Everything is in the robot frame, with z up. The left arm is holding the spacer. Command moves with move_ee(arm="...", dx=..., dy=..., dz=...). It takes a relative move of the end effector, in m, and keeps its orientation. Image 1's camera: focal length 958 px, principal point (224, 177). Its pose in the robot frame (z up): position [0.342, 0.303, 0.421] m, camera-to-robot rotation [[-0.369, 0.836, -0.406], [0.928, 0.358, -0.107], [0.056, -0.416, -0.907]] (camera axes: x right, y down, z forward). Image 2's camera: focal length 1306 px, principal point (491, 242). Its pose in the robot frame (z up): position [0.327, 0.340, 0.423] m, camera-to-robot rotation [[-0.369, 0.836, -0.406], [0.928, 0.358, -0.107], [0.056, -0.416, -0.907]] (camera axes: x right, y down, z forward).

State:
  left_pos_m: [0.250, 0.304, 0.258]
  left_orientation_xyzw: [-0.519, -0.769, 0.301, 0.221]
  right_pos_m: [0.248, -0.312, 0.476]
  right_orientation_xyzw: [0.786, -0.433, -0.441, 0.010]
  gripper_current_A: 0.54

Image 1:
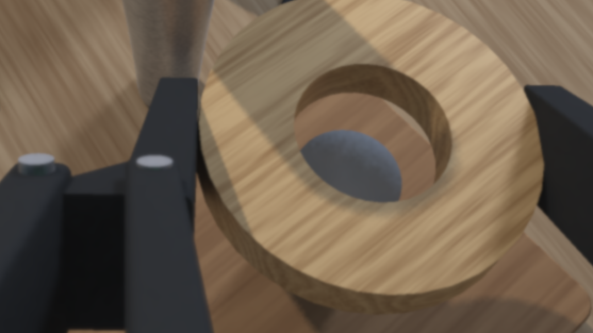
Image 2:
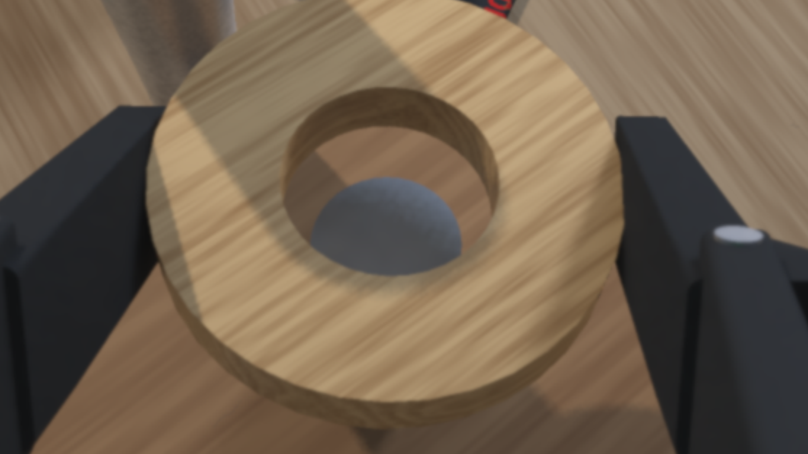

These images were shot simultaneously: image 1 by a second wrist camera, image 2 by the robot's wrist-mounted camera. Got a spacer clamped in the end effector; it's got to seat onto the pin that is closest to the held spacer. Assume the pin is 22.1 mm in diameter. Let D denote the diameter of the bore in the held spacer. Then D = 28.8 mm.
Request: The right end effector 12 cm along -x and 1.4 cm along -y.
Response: move_ee(arm="right", dx=-0.120, dy=-0.014, dz=0.000)
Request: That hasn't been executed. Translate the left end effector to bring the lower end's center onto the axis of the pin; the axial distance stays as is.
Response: move_ee(arm="left", dx=-0.001, dy=-0.001, dz=0.000)
